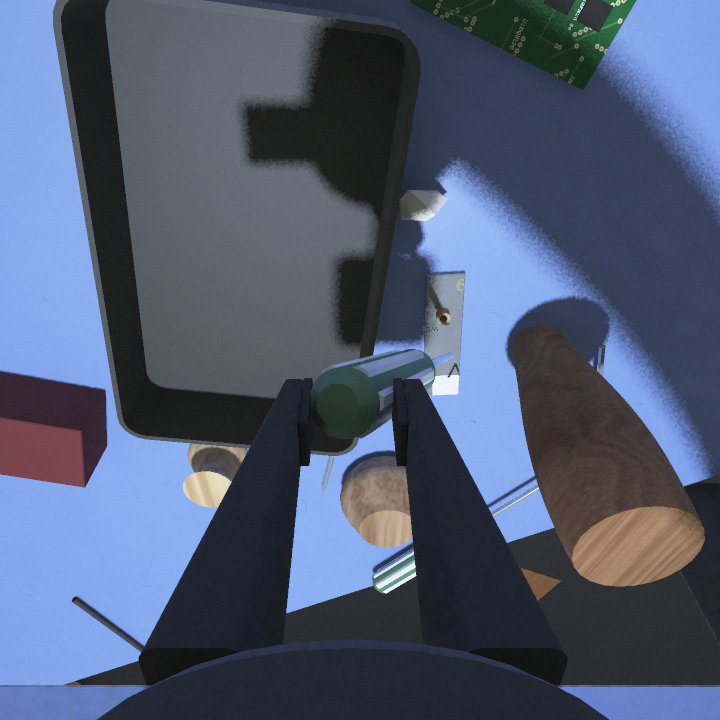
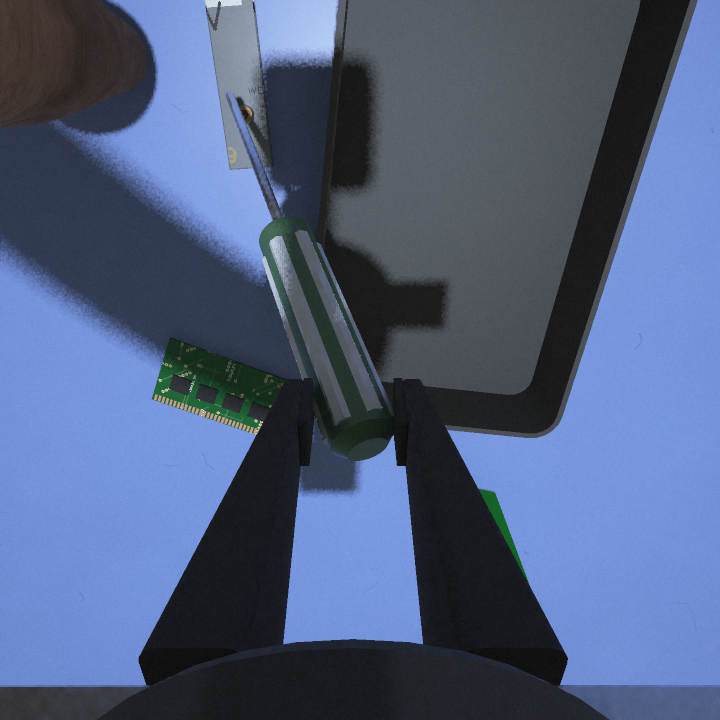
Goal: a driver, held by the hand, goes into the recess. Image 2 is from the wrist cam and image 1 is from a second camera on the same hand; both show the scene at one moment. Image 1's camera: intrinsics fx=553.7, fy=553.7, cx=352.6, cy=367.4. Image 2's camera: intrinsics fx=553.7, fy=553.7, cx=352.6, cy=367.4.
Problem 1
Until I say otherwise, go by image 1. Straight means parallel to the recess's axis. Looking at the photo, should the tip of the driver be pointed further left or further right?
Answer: It should be pointed further left.

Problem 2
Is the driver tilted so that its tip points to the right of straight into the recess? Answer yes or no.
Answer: yes

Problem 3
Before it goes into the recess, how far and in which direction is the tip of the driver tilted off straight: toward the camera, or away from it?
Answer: 33° away from the camera

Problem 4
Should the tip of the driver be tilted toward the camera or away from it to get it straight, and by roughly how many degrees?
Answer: Toward the camera, 33°

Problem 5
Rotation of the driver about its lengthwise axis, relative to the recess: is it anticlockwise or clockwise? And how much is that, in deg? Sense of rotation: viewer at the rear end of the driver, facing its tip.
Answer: Can't tell exactly from this view: probably between 12 degrees clockwise and 17 degrees anticlockwise. A closer look or another angle would help.

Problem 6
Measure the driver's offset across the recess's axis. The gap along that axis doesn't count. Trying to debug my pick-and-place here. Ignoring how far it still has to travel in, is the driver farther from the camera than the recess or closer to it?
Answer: Farther

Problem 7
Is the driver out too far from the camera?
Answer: Yes
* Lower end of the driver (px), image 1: (450,355)
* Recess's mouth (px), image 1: (443,318)
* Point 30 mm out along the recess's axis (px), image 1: (452,352)
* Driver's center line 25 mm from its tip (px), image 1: (441,359)
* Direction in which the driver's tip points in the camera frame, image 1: [0.32, -0.09, 0.94]
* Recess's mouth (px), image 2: (244,114)
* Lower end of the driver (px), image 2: (229,95)
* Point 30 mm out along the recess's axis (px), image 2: (229,115)
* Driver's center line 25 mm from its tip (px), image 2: (244,132)
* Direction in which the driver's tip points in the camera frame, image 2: [-0.32, -0.78, 0.54]
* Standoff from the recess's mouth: 22 mm
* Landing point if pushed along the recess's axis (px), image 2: (240,95)
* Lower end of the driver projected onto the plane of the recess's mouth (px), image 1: (444,330)

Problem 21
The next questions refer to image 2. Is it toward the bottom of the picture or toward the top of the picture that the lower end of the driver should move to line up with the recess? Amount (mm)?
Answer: 7 mm down

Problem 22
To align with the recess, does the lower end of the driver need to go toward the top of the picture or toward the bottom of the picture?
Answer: Down
